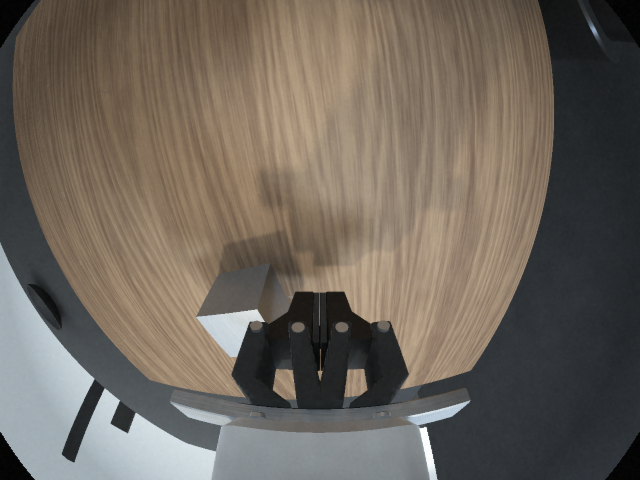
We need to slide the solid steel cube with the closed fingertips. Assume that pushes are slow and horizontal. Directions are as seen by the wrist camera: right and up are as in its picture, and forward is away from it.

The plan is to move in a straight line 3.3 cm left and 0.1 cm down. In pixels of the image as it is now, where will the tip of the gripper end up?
(249, 308)

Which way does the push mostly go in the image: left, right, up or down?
left

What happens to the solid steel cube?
It slides, and turns counterclockwise by about 20° (seen from above).

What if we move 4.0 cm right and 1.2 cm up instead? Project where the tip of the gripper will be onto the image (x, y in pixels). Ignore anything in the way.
(403, 281)

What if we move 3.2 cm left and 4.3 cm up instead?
(250, 215)
